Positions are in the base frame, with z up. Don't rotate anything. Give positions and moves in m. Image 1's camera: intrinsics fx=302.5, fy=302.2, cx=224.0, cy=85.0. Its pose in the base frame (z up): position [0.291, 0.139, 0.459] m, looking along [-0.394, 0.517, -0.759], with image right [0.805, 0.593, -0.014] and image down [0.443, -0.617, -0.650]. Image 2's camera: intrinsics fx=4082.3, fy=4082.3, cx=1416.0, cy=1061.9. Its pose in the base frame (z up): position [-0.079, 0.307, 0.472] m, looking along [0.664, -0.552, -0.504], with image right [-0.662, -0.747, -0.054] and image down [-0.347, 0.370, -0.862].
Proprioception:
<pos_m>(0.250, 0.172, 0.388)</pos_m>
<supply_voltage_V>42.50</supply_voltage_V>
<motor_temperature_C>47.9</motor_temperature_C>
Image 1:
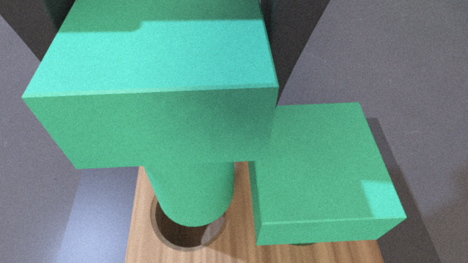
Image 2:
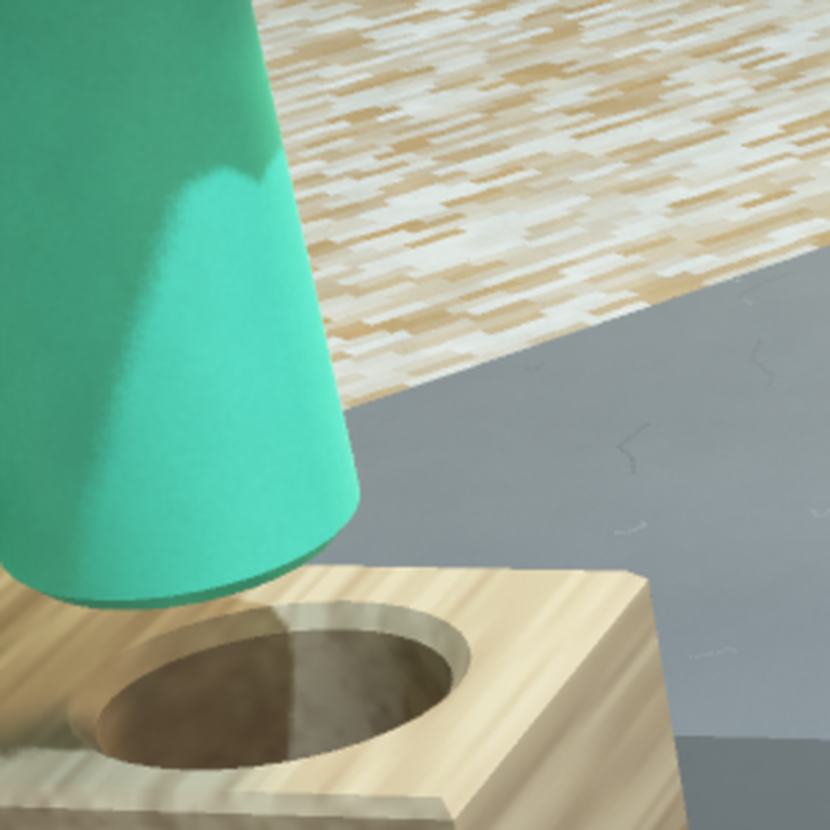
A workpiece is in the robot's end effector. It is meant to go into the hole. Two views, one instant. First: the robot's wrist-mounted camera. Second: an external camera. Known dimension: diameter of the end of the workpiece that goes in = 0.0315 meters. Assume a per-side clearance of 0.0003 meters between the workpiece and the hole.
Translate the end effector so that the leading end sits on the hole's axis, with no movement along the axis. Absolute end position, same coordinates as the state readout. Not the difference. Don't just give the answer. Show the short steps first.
Now at (0.250, 0.172, 0.388)
Move by (-0.002, -0.004, 0.000)
x: 0.250 - 0.002 = 0.248
y: 0.172 - 0.004 = 0.168
z: 0.388 + 0.000 = 0.388
=> (0.248, 0.168, 0.388)
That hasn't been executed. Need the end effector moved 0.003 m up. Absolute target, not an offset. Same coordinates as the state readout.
(0.250, 0.172, 0.391)
